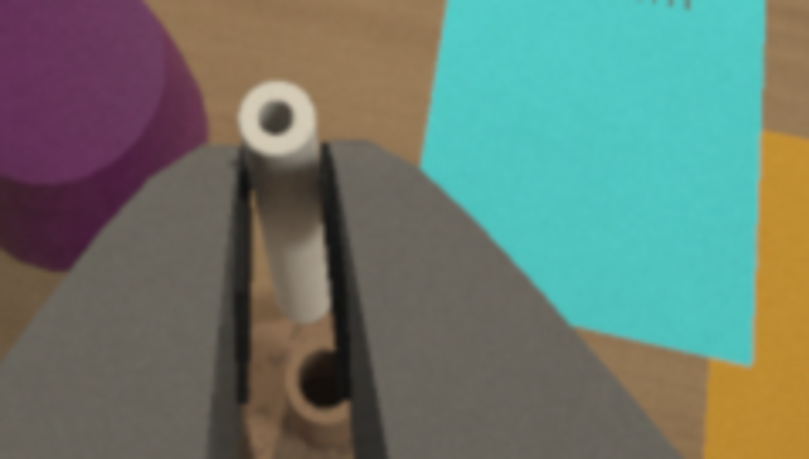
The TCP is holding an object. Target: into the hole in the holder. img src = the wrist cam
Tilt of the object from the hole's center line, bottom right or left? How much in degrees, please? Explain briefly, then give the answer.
Bottom at [303, 293]
50 mm back along its center line: [280, 145]
If it were straight, that would be at [303, 172]
The difference has a component of 22.7 px left
At about 11.01 px/mm, that's 22.7 / 11.01 = 2.1 mm
Its top leans asin(2.1 / 50) = 2° that way, so its bottom points right
Answer: right, 2°
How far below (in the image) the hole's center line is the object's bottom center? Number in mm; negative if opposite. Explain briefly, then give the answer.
Bottom at [303, 293], hole at [324, 379]
Gap along the axis ≈ 34.7 mm
Pushed straight in, it lands at [304, 348]
Its miss has a component of 30.5 px up in the image
Scale that way ≈ 8.0 px/mm
Offset = 30.5 / 8.0 = 3.8 mm
Answer: -3.8
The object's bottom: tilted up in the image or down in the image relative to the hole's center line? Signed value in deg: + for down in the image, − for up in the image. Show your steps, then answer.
Bottom at [303, 293]
50 mm back along its center line: [280, 145]
If it were straight, that would be at [303, 172]
The difference has a component of 28.0 px up in the image
At about 11.14 px/mm, that's 28.0 / 11.14 = 2.5 mm
Its top leans asin(2.5 / 50) = 3° that way, so its bottom points down in the image
Answer: 3
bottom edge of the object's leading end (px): [304, 323]
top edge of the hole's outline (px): [324, 348]
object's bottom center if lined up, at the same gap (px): [328, 328]
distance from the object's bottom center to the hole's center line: 4.7 mm
